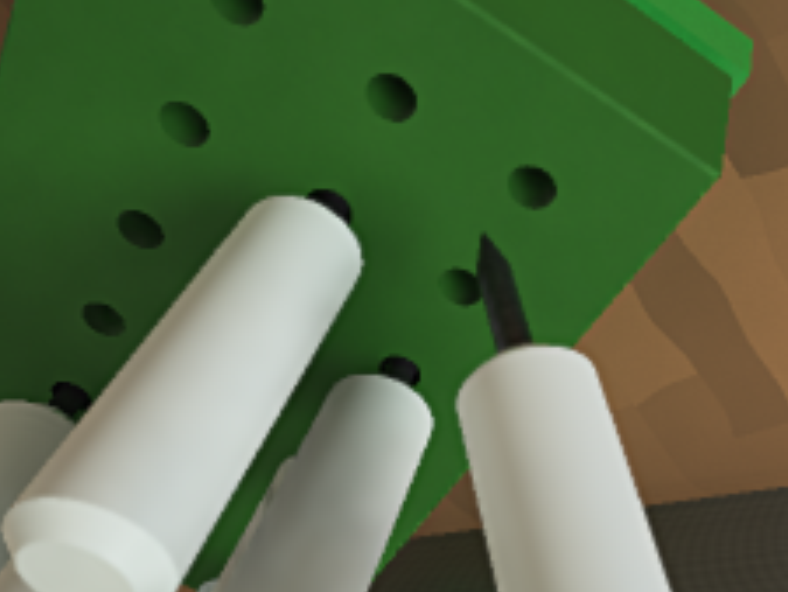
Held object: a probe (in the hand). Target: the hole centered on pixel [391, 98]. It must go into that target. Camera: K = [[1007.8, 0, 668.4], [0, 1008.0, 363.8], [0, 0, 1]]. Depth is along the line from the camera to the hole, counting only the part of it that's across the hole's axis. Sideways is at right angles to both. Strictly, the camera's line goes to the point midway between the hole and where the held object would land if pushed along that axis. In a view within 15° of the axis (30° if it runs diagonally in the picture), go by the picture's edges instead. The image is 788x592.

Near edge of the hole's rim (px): (401, 77)
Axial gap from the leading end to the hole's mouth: 7.6 mm
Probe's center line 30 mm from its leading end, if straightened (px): (385, 455)

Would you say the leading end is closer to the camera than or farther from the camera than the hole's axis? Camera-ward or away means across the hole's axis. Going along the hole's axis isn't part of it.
Farther

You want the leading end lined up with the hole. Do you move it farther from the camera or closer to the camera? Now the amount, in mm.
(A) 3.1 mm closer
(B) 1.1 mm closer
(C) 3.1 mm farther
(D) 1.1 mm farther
A

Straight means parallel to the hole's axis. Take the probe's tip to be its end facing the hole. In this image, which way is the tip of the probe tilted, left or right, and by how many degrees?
Left, 25 degrees

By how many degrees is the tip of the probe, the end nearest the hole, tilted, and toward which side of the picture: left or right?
25° to the left
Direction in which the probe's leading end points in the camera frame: [-0.30, -0.75, 0.60]
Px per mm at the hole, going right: 11.1
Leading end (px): (483, 234)
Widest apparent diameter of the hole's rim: 56 px
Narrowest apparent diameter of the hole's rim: 44 px
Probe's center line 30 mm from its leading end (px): (556, 492)
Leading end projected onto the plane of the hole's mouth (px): (501, 194)
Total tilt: 26°
